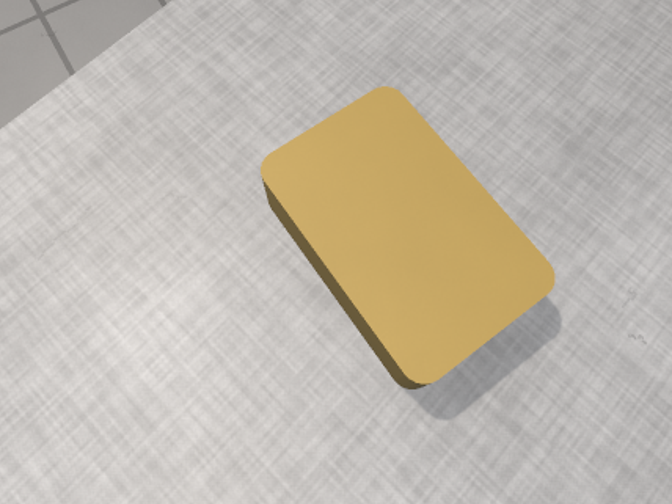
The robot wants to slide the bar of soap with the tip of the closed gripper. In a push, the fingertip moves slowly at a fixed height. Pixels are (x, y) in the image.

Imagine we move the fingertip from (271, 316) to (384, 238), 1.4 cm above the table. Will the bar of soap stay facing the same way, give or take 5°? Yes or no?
Yes

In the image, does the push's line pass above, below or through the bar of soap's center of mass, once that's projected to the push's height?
Through it

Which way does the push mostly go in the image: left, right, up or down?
right
